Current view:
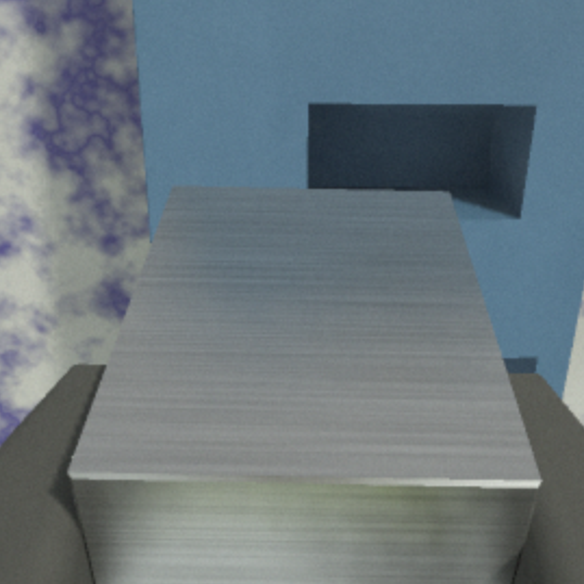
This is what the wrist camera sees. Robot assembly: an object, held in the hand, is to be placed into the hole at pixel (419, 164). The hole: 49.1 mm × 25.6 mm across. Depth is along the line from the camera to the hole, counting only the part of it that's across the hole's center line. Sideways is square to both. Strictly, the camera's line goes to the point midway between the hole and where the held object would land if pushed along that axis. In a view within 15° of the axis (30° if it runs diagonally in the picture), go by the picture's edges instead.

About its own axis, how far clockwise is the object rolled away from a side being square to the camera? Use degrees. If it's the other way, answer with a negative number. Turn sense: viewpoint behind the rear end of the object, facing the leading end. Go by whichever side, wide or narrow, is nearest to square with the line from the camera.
0
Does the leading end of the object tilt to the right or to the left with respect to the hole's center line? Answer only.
Right
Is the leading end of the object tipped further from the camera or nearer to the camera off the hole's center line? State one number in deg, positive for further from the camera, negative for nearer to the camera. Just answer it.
-5
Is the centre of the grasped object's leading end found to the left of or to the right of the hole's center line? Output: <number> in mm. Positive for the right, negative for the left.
-26.3
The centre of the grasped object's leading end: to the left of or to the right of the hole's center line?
Left
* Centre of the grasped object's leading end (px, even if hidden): [310, 247]
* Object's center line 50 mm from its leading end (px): [305, 443]
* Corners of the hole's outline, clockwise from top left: [308, 103], [537, 104], [520, 219], [306, 221]
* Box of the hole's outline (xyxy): [306, 103, 537, 221]
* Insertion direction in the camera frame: [-0.09, -0.44, 0.89]
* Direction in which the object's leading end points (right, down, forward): [0.01, -0.58, 0.82]
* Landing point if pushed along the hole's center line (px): [296, 190]
